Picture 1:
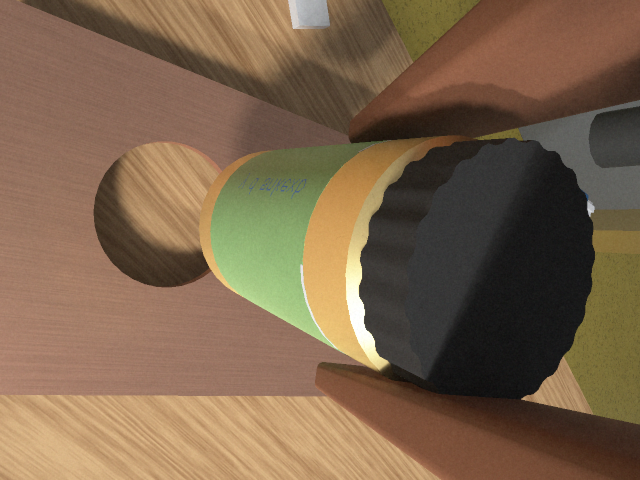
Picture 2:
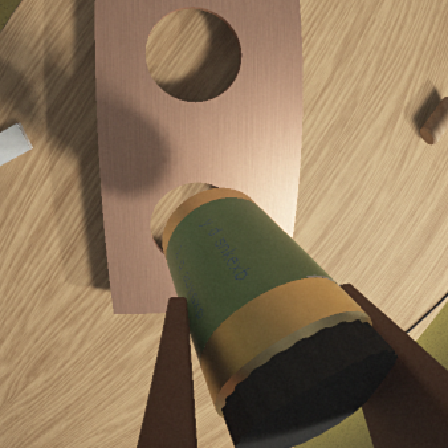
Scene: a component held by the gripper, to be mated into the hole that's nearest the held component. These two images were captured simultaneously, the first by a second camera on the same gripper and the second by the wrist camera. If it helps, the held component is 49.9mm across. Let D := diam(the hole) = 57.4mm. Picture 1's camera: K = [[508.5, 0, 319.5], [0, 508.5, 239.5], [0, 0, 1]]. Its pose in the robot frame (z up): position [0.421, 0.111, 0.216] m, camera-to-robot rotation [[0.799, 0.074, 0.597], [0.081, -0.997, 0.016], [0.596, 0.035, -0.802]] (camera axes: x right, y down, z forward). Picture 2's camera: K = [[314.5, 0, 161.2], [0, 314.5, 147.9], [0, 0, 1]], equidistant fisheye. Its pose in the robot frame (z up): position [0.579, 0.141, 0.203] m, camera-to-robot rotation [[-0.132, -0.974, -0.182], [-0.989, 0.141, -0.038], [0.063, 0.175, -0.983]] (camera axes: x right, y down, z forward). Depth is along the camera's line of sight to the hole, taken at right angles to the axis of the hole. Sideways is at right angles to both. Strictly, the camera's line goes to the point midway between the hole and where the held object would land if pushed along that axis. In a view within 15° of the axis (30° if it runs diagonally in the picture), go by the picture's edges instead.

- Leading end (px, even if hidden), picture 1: (269, 226)
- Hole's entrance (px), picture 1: (171, 214)
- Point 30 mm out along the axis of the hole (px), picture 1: (202, 214)
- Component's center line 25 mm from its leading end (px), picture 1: (305, 233)
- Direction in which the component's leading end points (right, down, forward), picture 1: [-0.51, -0.11, 0.86]
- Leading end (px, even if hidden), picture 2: (212, 234)
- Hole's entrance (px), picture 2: (195, 225)
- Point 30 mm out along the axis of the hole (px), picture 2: (204, 247)
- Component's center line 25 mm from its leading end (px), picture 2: (230, 263)
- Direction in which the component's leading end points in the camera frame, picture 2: [-0.16, -0.26, 0.95]
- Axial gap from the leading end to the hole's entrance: 48 mm
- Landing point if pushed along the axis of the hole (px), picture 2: (196, 200)
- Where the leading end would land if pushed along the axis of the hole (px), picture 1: (209, 224)
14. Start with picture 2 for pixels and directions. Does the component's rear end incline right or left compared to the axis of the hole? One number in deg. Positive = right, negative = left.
3
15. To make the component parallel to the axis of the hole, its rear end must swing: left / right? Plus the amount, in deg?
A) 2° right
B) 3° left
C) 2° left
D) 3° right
B
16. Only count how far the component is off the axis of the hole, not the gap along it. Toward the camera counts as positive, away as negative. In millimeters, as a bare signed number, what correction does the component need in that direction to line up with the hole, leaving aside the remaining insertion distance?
-15
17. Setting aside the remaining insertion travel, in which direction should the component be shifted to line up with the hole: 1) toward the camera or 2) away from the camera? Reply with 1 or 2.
2
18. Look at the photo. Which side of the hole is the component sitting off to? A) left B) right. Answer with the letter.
B
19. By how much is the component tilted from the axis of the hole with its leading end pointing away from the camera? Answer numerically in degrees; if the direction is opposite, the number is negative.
-7
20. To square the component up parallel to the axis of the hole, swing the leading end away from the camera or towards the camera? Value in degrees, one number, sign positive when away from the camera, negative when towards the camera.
7
